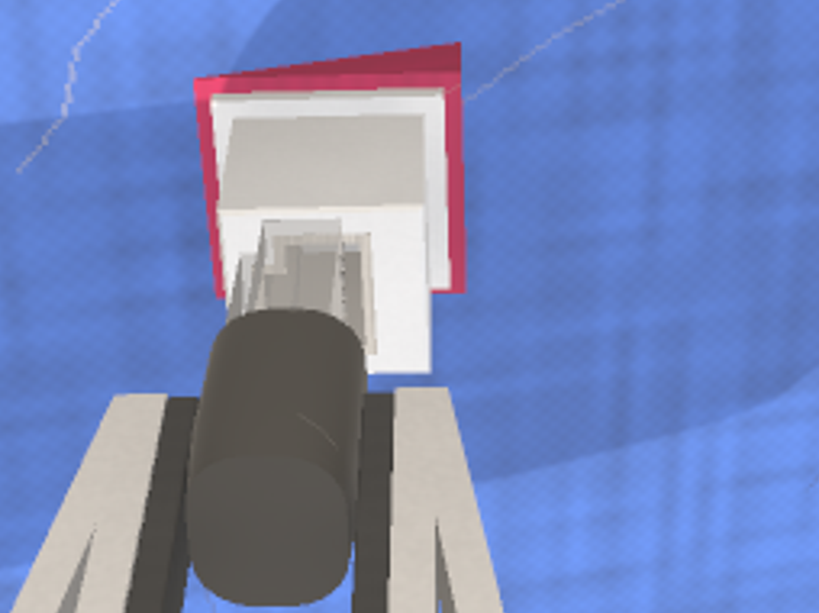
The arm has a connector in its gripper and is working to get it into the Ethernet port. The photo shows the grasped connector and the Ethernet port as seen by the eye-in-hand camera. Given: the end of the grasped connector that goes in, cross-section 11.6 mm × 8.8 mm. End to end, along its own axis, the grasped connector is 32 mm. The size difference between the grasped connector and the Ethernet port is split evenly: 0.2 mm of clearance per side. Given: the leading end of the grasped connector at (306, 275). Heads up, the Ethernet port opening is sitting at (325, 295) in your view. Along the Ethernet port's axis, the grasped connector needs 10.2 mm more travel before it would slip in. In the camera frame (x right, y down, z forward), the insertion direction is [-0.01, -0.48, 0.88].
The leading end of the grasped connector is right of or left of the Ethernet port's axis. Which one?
left
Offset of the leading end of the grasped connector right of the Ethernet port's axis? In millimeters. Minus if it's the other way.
-1.9
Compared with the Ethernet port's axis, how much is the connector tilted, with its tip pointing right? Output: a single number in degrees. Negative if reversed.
+1.6
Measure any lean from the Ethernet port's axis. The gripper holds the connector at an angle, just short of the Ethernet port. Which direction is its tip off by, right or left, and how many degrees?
Right, 1.6 degrees
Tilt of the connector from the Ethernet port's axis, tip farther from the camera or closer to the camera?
farther
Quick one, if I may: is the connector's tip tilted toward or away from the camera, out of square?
Away
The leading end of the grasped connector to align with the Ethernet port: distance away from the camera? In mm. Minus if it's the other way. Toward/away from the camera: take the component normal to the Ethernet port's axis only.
+9.9
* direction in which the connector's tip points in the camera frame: [0.01, -0.42, 0.91]
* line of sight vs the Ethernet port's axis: 37.6°
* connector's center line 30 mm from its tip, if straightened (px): (281, 529)
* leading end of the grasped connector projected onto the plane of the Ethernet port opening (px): (313, 207)
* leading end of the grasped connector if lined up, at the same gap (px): (320, 366)
